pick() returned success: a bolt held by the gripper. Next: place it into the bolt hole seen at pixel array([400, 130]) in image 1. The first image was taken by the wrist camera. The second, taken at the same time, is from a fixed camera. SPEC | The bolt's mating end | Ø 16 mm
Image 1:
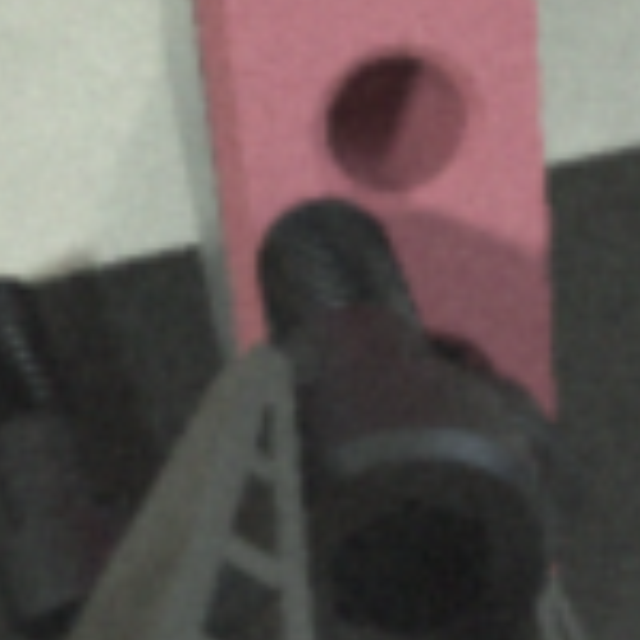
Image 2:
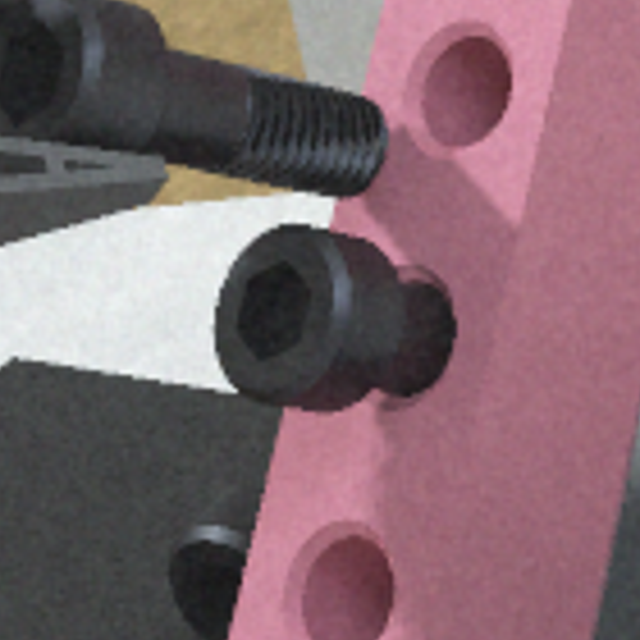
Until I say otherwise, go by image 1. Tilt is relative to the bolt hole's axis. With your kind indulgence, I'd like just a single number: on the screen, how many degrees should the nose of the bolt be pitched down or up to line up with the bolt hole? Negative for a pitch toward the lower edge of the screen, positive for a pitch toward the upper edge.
-2°
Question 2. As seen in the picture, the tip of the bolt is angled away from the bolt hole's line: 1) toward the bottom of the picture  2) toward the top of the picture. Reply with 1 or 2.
2
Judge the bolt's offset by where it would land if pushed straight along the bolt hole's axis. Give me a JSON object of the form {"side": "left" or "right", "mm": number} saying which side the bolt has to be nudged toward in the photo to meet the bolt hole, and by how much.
{"side": "right", "mm": 10.6}
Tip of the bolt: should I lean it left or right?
Left.
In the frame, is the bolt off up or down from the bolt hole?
down
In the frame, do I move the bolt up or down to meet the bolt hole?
up
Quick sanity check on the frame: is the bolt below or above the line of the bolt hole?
Below
